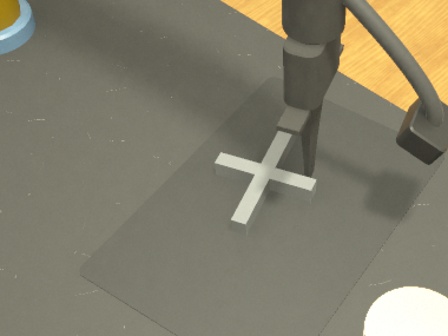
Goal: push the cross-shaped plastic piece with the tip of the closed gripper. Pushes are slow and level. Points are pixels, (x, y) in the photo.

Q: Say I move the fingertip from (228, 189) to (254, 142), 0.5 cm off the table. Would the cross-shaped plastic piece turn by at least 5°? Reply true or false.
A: true
